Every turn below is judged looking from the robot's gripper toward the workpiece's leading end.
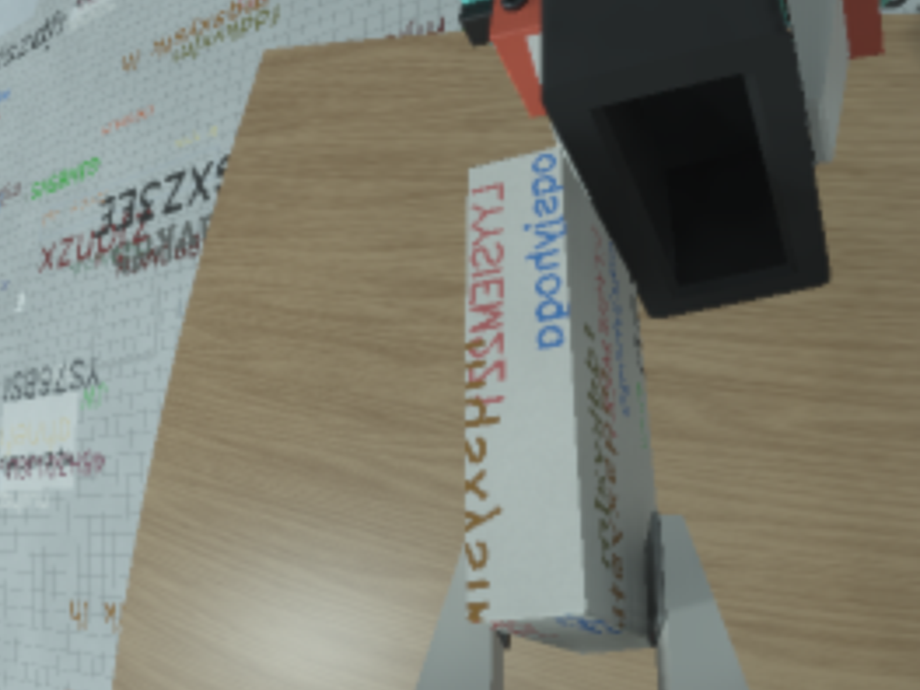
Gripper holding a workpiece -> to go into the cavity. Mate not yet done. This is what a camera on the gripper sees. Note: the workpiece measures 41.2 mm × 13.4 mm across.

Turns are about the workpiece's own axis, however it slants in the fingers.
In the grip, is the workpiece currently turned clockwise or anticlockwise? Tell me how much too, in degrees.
Anticlockwise, 17 degrees
